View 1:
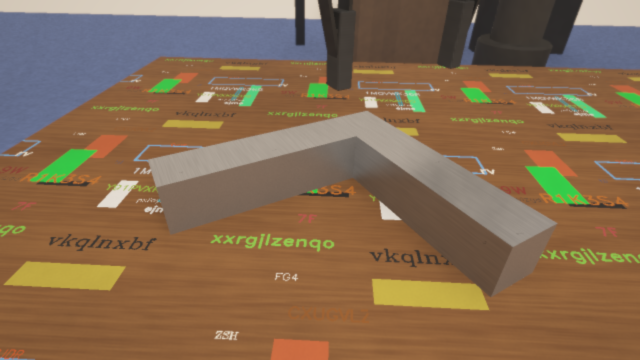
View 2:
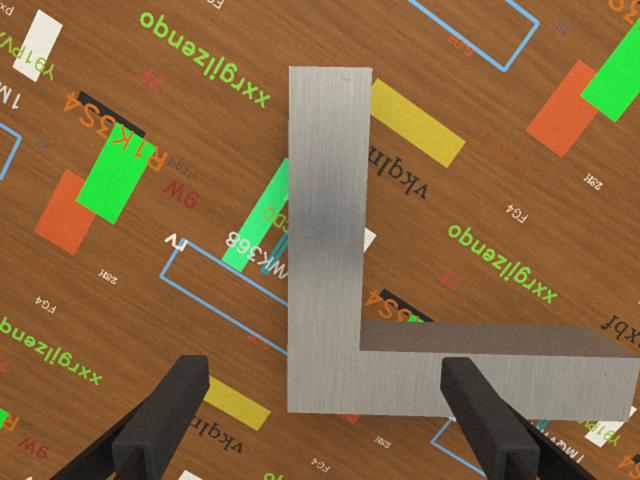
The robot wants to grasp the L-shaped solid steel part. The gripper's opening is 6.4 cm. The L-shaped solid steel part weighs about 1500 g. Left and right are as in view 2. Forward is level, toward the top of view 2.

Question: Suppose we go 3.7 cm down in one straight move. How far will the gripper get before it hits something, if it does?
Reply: All the way
